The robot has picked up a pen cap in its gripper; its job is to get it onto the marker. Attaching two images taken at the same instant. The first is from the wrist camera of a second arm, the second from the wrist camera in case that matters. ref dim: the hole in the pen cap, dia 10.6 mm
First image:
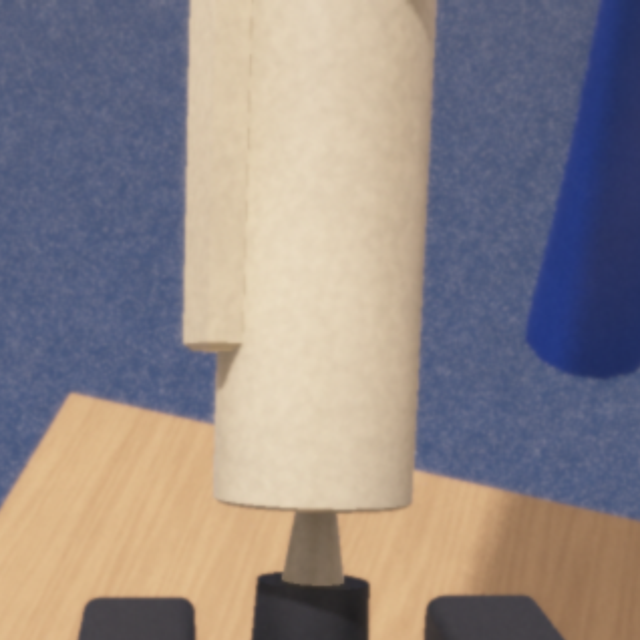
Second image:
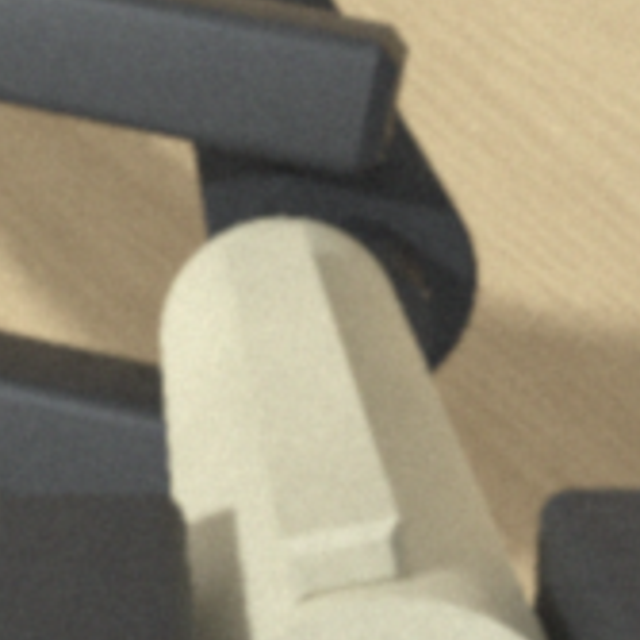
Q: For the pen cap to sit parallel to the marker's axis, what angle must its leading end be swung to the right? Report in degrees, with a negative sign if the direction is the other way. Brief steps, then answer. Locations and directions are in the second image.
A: Leading end at (280, 333)
30 mm back along its center line: (329, 531)
If it were straight, that would be at (329, 538)
The difference has a component of 2.0 px to the right
At about 21.56 px/mm, that's 2.0 / 21.56 = 0.1 mm
Its tail end leans asin(0.1 / 30) = 0° that way
So: 0
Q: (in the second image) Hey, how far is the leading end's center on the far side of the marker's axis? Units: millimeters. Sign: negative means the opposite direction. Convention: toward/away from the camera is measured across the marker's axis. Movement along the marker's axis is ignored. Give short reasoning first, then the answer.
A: The second image: leading end at (280, 333), marker at (377, 366)
The first image: leading end at (311, 502), marker at (316, 498)
Let g be the gap along the axis, d the offset away from the second image's camera, and s the offset to the right in the second image
s ≈ -5.0 mm
In the second image it looks -3.8 mm out along the axis: 0.35 g + 0.93 d + 0.05 s = -3.8
In the first image it looks -0.3 mm out along the axis: 1.0 g + 0.05 d + 0.07 s = -0.3
Solving: g = 0.2 mm, d = -3.9 mm
So: -3.9
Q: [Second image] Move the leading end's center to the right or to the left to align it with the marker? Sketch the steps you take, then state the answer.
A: Leading end at (280, 333), marker at (377, 366)
Gap along the axis ≈ 0.2 mm
Pushed straight on, it lands at (279, 332)
Its miss has a component of 83.4 px to the left
Scale that way ≈ 16.73 px/mm
Offset = 83.4 / 16.73 = 5.0 mm
So: Right
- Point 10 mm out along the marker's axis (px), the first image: (323, 368)
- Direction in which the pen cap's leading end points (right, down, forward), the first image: [-0.02, 0.99, 0.13]
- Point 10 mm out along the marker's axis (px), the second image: (398, 425)
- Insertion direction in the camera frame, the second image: [-0.01, -0.35, 0.94]
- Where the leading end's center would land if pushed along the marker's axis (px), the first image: (311, 505)
